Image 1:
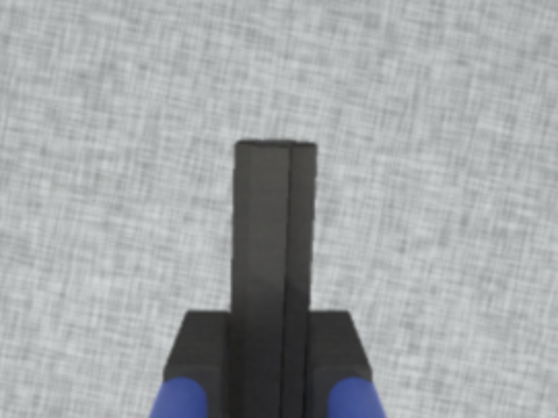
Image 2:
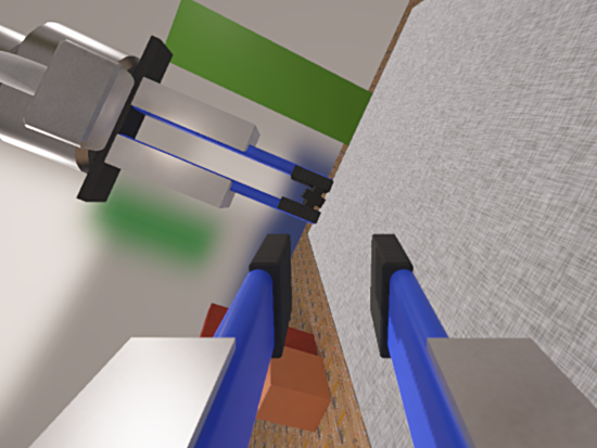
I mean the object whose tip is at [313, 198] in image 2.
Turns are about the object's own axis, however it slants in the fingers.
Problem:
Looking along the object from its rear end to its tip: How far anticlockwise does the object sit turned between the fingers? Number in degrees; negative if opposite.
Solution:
9
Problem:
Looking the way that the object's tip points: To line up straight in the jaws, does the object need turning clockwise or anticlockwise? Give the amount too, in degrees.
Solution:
9° clockwise
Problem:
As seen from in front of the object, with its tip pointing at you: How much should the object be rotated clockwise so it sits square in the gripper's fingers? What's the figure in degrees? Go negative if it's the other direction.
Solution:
-9
